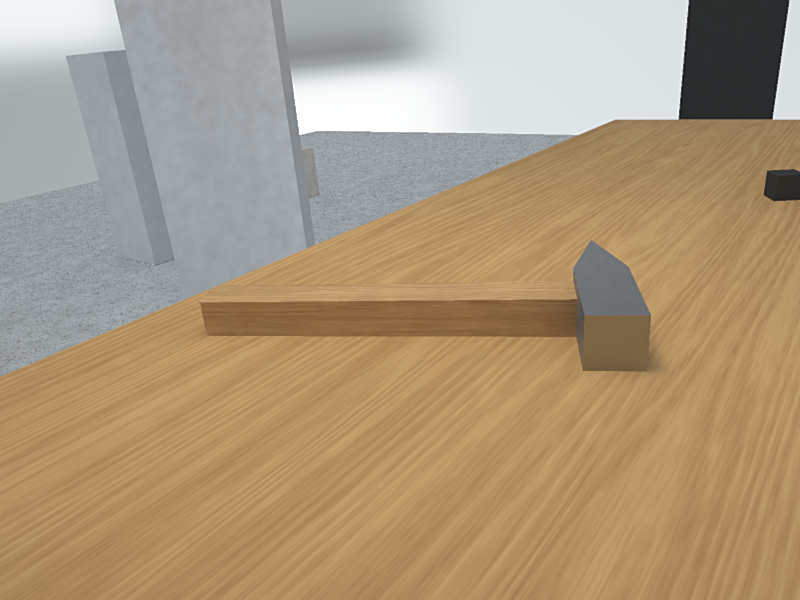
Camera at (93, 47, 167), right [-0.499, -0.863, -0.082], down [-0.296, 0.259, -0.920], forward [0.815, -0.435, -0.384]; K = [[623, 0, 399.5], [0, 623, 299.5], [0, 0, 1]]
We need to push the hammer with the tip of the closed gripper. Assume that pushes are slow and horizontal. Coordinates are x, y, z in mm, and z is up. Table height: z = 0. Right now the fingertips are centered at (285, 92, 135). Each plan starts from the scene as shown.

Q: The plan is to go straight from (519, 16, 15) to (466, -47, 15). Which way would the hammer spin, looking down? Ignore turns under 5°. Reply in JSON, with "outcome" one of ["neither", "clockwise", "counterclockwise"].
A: {"outcome": "neither"}

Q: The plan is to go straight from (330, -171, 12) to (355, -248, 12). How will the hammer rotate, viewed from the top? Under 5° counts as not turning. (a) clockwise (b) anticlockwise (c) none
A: a

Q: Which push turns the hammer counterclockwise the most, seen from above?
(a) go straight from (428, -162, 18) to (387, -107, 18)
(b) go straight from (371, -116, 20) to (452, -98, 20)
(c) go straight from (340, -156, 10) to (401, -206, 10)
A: (a)

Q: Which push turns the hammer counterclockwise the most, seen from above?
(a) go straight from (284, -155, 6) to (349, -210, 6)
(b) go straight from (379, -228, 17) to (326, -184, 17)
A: (b)

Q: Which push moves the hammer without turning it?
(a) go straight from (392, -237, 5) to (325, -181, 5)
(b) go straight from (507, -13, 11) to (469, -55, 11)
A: (b)
